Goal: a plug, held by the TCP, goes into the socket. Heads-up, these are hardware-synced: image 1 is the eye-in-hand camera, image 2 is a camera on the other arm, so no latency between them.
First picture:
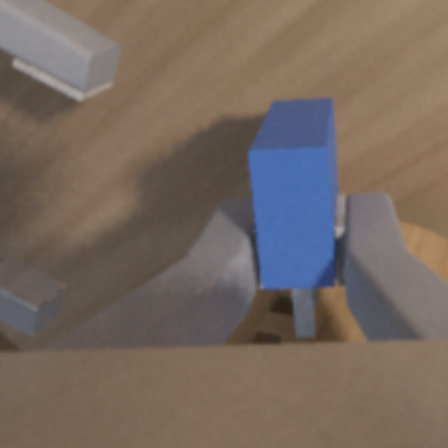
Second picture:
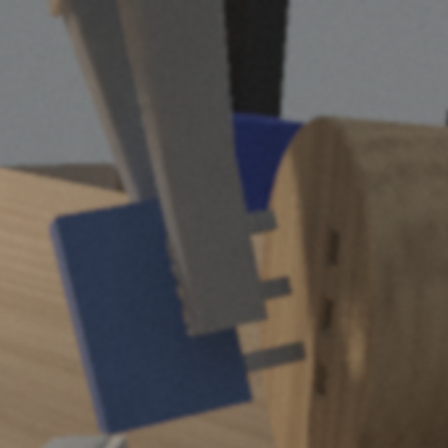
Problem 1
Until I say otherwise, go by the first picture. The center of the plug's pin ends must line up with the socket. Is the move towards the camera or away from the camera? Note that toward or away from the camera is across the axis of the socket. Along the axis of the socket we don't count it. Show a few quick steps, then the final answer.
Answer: The first picture: leading end at [309, 301], socket at [285, 302]
The second picture: leading end at [288, 285], socket at [325, 315]
Let g be the gap along the axis, d the offset away from the first picture's camera, and s the offset to the right in the first picture
s ≈ 5.2 mm
In the first picture it looks -0.4 mm out along the axis: 0.75 g + 0.66 d - 0.01 s = -0.4
In the second picture it looks -5.3 mm across the axis (down is positive): 0.98 d + 0.19 s = -5.3
Solving: g = 5.2 mm, d = -6.4 mm
Answer: Away

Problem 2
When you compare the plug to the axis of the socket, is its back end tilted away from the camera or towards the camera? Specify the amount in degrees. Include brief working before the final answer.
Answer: Leading end at [309, 301]
30 mm back along its center line: [299, 162]
If it were straight, that would be at [297, 177]
The difference has a component of 18.1 px away from the camera
At about 2.74 px/mm, that's 18.1 / 2.74 = 6.6 mm
Its back end leans asin(6.6 / 30) = 13° that way, so its leading end points towards the camera
Answer: 13° away

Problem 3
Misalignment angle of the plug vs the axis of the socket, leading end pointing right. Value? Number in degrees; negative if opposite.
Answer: -2

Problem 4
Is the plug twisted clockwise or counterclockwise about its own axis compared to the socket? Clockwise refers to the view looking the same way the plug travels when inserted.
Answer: Counterclockwise
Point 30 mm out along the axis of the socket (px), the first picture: [270, 186]
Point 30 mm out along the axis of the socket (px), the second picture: [157, 312]
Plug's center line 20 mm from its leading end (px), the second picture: [181, 307]
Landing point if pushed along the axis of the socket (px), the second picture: [315, 286]
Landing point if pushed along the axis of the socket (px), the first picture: [311, 319]
